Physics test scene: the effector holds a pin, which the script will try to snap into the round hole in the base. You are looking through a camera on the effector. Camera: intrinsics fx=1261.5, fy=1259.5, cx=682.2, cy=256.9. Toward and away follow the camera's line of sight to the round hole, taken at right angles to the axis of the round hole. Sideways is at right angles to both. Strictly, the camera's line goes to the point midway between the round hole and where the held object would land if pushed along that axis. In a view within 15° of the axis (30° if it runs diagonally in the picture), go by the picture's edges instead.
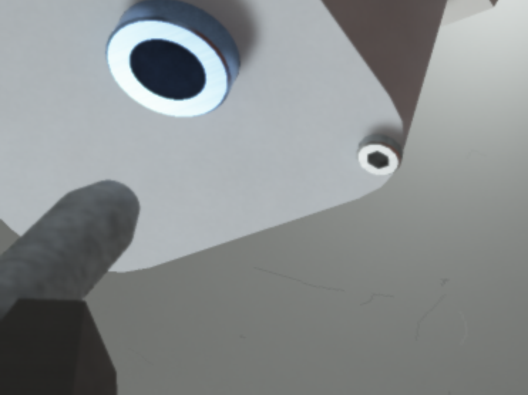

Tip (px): (113, 203)
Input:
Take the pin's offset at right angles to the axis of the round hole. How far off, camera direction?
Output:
2 mm too close to the camera.
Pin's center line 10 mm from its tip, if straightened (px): (75, 274)
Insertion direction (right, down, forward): [0.02, -0.69, 0.72]
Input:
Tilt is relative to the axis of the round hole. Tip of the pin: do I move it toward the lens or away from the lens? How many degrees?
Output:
Toward the lens, 14.0°
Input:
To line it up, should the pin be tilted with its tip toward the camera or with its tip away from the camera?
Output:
Tilt it 14.0° with its tip toward the camera.
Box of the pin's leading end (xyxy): [87, 180, 140, 227]
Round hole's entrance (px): (167, 70)
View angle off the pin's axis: 34.4°
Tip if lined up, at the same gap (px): (91, 210)
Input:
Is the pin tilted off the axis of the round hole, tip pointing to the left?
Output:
No
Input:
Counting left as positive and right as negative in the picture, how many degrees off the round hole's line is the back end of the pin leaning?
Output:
8.5°
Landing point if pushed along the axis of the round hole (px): (187, 63)
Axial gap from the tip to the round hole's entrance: 24 mm
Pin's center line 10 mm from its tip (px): (69, 249)
